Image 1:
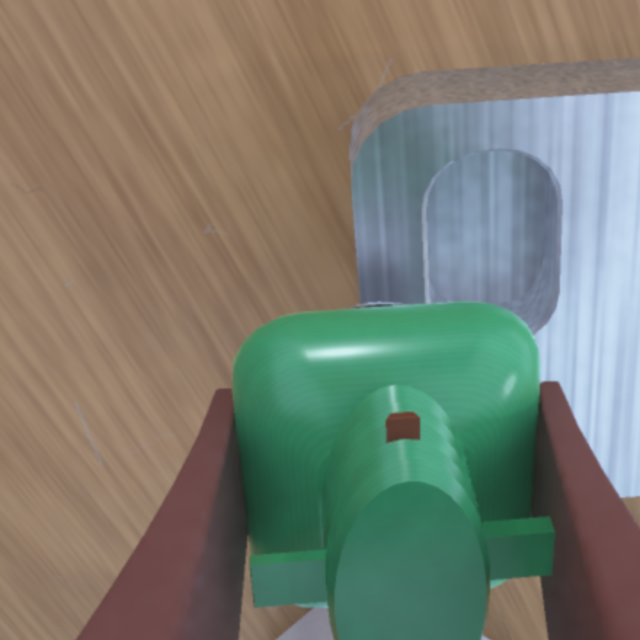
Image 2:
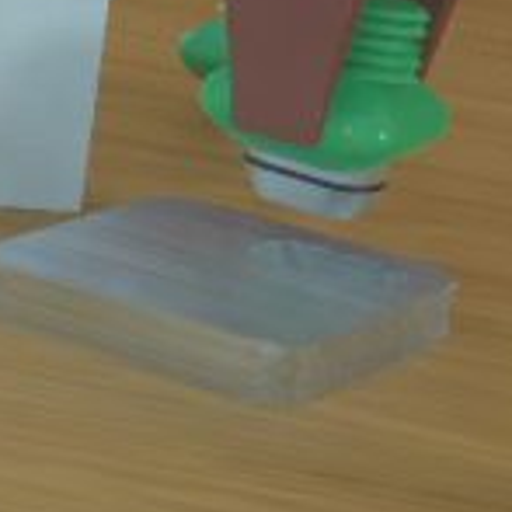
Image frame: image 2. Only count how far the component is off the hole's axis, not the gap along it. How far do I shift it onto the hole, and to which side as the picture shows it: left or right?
5 mm to the right
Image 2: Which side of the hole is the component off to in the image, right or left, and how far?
Left, 5 mm
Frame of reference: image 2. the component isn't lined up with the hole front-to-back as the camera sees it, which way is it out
back, away from the camera
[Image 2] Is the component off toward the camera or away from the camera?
away from the camera
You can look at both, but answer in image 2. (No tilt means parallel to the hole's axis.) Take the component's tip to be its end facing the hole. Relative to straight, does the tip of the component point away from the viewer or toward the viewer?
away
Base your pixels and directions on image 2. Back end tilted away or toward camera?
toward
